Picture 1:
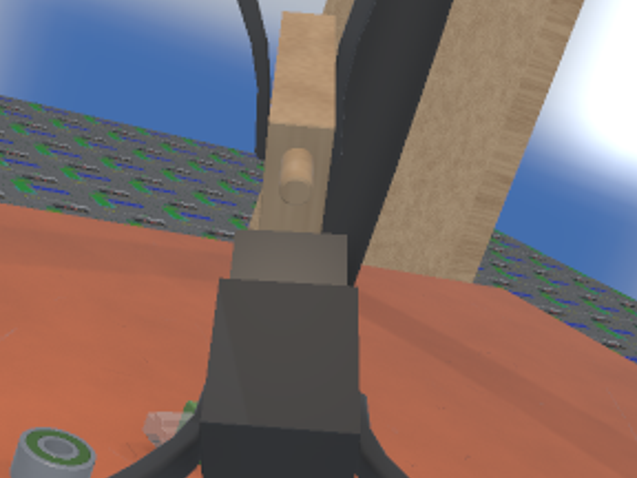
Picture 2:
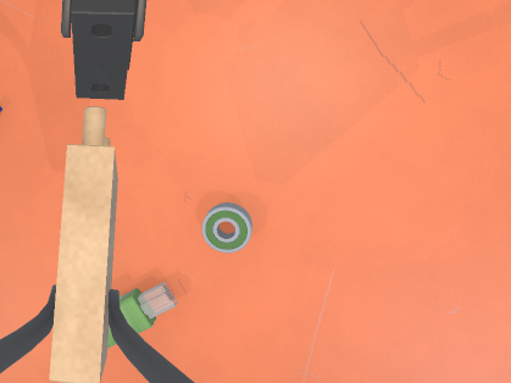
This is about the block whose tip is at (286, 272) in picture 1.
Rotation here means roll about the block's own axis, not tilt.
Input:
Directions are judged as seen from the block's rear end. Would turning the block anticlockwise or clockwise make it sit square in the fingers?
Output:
Clockwise
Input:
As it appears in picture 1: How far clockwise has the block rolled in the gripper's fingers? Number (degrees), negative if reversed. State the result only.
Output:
3
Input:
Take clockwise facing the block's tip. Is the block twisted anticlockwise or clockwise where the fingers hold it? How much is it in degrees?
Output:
Clockwise, 3 degrees
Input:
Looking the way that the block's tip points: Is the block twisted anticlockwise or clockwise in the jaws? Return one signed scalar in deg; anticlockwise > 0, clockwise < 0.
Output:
3
